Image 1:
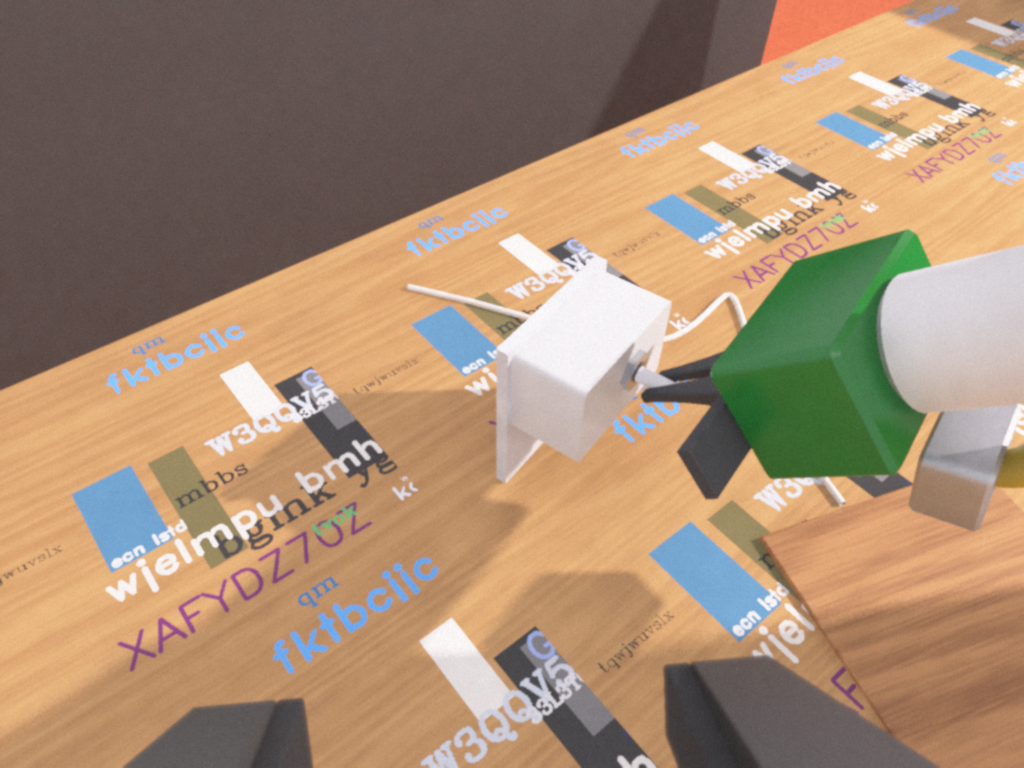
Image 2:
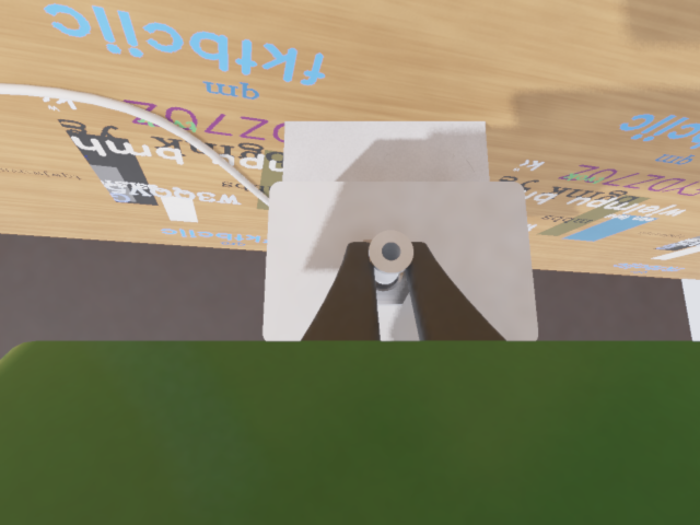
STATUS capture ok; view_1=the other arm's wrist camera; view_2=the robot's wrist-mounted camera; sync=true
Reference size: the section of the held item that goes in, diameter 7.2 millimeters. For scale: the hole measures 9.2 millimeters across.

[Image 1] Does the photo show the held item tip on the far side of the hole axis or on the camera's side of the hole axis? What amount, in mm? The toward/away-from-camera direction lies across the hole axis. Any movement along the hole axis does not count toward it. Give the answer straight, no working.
Camera's side, 0.3 mm
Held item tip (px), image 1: (639, 373)
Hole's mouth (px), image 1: (637, 372)
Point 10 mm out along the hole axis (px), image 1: (657, 382)
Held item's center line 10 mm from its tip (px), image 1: (659, 383)
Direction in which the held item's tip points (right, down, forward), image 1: [-0.81, -0.44, 0.39]
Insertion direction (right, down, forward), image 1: [-0.81, -0.44, 0.39]
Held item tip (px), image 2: (384, 270)
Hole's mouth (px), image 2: (382, 271)
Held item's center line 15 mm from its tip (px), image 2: (389, 256)
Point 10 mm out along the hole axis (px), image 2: (385, 262)
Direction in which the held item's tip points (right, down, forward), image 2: [0.00, 0.23, 0.97]
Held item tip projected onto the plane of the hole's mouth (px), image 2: (384, 271)
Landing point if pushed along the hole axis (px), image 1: (637, 372)
